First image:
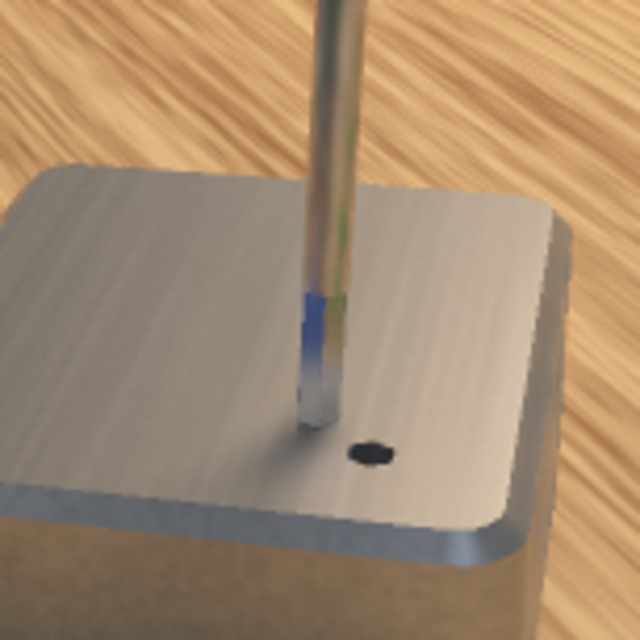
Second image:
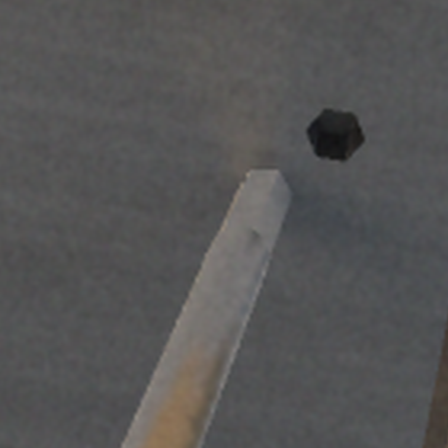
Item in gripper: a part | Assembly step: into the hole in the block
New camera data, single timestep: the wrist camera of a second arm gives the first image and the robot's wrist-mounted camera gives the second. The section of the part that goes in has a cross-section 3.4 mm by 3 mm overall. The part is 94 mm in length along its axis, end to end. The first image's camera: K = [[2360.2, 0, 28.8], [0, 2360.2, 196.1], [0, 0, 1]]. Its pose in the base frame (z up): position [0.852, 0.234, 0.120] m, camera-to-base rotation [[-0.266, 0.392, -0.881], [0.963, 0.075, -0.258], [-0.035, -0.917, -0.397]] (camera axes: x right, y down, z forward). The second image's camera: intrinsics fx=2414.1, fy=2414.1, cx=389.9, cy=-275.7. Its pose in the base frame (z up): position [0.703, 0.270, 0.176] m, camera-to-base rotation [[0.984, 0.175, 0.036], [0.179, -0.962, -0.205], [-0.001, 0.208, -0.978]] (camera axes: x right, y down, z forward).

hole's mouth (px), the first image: (370, 453)
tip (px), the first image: (317, 419)
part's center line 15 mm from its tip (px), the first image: (329, 219)
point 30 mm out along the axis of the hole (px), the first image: (381, 44)
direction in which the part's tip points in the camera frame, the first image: [-0.01, 0.95, 0.31]
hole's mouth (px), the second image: (335, 135)
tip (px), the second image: (265, 192)
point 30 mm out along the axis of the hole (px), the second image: (321, 367)
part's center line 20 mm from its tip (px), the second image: (210, 328)
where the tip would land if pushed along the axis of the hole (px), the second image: (265, 190)
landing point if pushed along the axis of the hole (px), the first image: (317, 423)
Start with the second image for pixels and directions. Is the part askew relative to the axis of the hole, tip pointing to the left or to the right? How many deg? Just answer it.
6° right
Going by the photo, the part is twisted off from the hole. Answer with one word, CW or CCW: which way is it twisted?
CCW
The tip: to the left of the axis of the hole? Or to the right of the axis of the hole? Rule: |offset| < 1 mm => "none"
left
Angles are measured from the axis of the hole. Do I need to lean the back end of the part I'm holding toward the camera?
No.
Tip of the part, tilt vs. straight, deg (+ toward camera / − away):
-2°
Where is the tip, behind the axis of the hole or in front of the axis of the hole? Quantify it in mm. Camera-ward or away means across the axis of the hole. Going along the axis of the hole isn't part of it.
4.0 mm behind
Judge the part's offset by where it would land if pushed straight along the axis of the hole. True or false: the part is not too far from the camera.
False
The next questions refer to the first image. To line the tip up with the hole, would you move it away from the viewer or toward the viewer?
toward
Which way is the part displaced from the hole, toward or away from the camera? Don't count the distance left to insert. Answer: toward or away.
away
